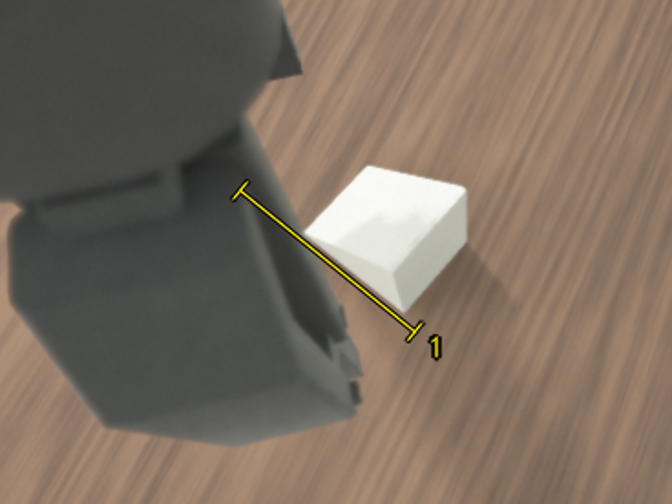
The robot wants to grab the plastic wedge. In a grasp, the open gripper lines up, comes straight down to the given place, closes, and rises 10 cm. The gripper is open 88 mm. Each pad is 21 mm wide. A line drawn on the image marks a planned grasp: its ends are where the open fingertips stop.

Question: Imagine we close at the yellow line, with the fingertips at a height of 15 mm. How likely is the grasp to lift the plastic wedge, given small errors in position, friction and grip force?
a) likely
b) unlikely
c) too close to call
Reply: b
